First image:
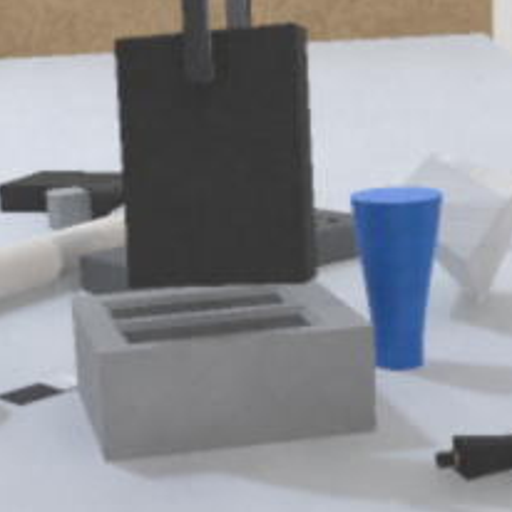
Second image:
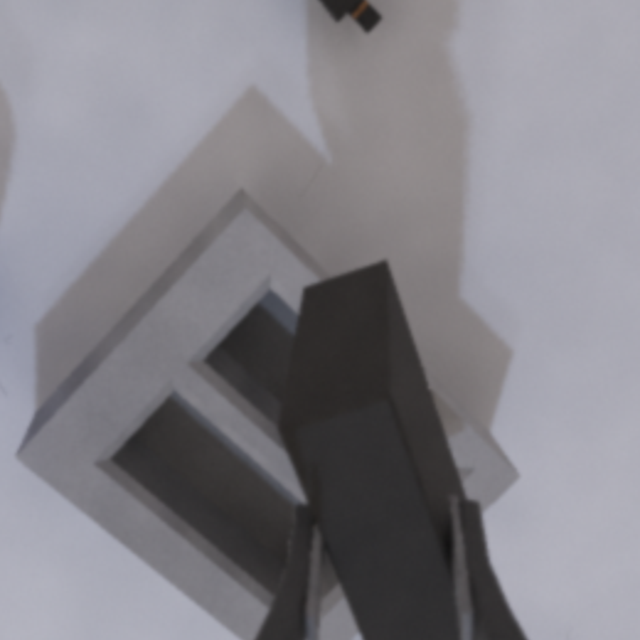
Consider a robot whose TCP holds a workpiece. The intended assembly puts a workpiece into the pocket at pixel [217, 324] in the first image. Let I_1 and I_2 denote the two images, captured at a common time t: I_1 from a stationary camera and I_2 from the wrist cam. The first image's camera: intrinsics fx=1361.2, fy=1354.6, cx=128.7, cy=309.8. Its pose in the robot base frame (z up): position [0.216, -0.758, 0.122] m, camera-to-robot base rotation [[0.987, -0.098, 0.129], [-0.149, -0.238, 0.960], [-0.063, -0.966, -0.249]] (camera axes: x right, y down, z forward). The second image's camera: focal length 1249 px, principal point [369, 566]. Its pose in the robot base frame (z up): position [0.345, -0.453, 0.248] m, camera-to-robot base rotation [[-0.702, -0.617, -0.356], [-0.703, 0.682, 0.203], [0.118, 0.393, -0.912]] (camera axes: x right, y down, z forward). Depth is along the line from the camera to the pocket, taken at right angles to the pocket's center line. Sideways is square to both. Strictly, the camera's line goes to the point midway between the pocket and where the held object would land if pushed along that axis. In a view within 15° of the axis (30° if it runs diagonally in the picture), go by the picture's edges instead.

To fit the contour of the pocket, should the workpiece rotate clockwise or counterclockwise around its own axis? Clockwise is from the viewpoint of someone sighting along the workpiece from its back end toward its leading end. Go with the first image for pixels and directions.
counterclockwise
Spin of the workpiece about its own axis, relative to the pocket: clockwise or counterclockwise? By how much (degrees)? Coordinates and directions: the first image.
26 deg clockwise
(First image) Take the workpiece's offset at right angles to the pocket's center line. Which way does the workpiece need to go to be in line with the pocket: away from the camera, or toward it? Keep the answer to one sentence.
It needs to go away from the camera.
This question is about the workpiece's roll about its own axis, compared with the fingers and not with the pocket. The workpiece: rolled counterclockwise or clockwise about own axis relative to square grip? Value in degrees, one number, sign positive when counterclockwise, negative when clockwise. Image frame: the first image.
18
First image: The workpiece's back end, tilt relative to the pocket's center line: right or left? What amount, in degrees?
0 deg
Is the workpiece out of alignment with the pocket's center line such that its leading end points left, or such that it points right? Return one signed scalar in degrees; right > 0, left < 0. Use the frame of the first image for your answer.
0
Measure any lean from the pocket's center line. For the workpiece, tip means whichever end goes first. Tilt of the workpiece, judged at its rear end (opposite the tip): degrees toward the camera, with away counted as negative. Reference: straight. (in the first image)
-9°
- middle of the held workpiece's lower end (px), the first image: [223, 283]
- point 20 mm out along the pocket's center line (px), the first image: [214, 249]
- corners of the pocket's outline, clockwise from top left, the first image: [121, 324], [299, 307], [317, 323], [131, 342]
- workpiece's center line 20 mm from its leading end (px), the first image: [219, 204]
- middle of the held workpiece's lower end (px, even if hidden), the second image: [388, 396]
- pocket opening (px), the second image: [335, 418]
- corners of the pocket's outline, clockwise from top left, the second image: [271, 290], [460, 470], [393, 535], [202, 363]
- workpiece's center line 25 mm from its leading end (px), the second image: [390, 454]
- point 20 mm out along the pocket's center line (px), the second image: [346, 452]
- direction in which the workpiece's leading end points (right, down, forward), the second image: [0.00, -0.47, 0.88]
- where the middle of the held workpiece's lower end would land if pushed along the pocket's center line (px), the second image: [379, 376]
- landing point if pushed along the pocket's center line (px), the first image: [225, 334]
